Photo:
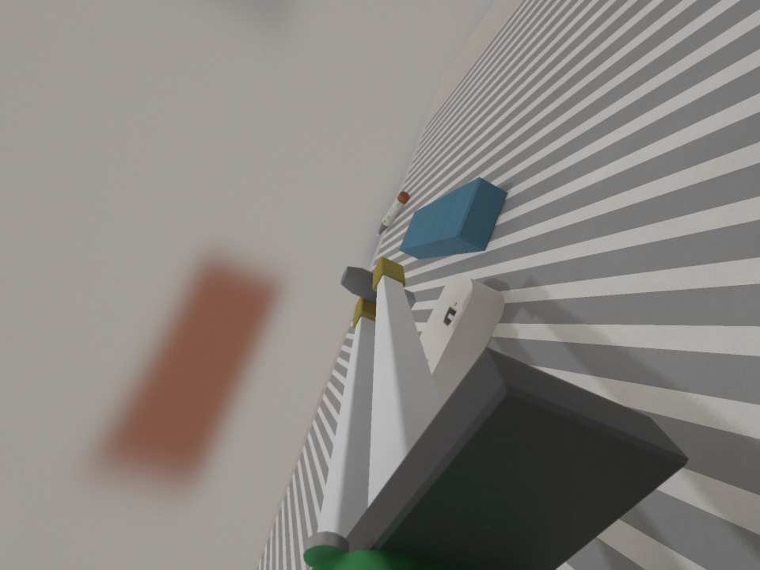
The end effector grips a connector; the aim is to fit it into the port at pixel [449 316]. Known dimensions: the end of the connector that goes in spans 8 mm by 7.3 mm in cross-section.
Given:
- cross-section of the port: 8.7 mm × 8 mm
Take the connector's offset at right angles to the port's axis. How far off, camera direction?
11 mm too close to the camera.
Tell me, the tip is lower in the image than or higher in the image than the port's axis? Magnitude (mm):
lower, 1 mm
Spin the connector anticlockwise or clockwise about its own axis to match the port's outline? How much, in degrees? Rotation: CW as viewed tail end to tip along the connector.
anticlockwise, 15.1°
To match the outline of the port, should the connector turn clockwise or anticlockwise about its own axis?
anticlockwise
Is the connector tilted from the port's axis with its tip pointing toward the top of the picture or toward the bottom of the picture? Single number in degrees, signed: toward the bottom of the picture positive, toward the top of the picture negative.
0.0
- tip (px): (411, 303)
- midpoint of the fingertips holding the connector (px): (378, 287)
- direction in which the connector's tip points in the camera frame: [0.89, 0.38, 0.23]
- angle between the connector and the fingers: 87.3°
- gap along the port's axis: 25 mm
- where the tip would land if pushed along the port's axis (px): (458, 323)
